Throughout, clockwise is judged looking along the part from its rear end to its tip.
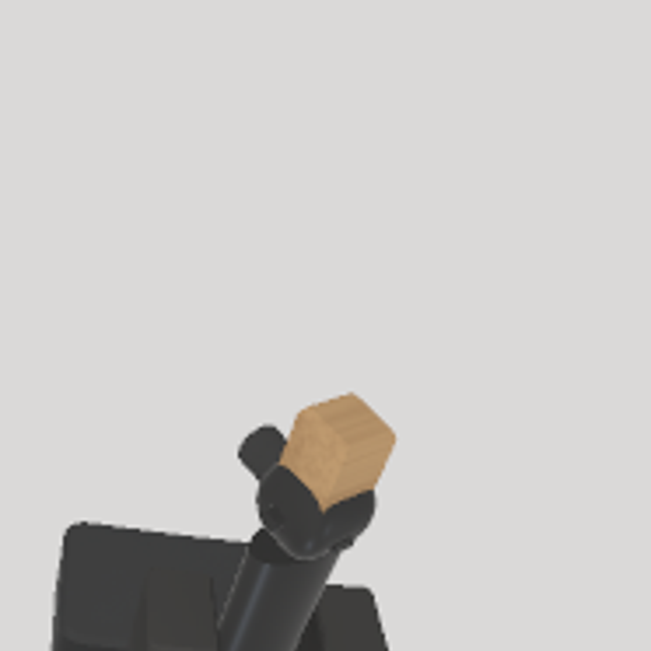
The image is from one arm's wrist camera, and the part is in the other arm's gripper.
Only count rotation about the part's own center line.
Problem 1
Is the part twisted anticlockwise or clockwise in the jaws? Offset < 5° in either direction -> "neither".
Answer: clockwise
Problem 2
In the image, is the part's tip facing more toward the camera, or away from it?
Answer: toward
